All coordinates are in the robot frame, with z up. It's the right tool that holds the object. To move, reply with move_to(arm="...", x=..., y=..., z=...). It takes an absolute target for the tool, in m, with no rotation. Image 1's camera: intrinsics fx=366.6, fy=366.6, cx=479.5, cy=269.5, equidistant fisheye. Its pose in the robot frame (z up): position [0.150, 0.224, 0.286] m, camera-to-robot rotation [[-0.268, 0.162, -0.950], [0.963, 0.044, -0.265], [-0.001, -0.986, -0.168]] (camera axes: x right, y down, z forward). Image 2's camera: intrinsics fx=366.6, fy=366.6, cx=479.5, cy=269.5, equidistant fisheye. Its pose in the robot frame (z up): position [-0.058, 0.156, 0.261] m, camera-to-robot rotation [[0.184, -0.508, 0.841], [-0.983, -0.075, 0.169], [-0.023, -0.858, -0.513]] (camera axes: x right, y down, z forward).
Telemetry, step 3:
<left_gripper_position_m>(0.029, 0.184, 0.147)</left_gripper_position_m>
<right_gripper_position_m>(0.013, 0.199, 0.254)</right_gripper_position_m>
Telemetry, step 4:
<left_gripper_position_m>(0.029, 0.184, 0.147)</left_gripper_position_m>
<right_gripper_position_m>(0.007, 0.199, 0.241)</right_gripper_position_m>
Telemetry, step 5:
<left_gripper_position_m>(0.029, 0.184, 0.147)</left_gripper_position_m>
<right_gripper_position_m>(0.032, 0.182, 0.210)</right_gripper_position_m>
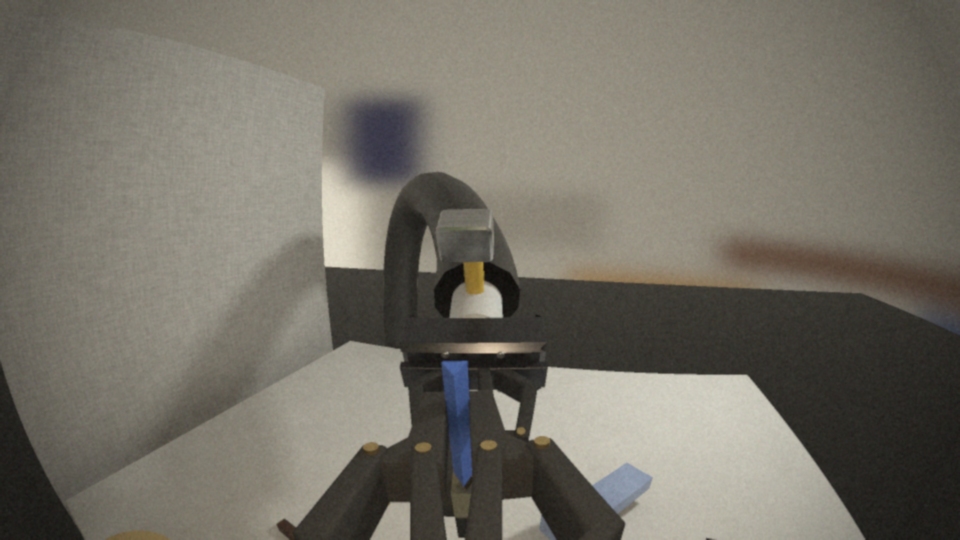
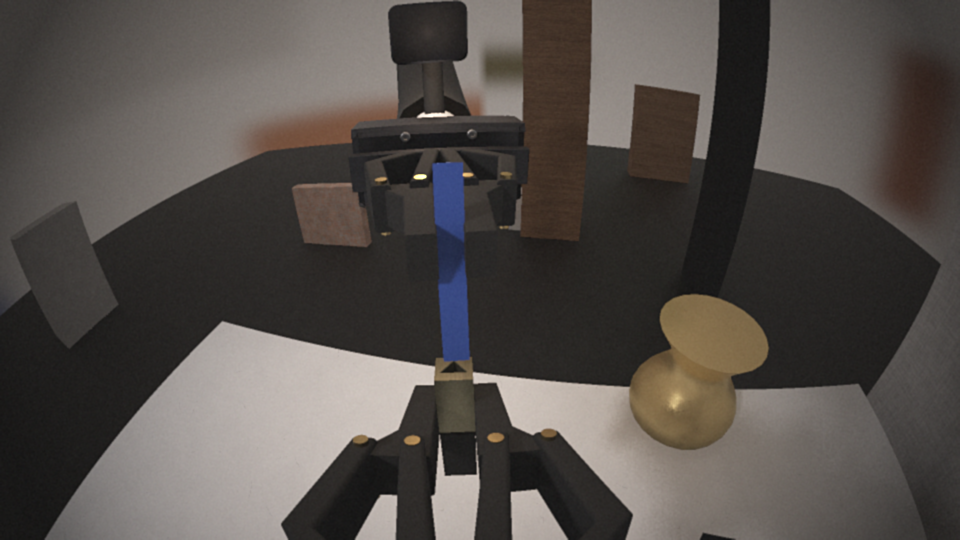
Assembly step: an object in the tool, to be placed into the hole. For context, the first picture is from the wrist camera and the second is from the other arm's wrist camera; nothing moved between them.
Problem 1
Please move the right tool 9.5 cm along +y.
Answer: move_to(arm="right", x=0.032, y=0.277, z=0.210)
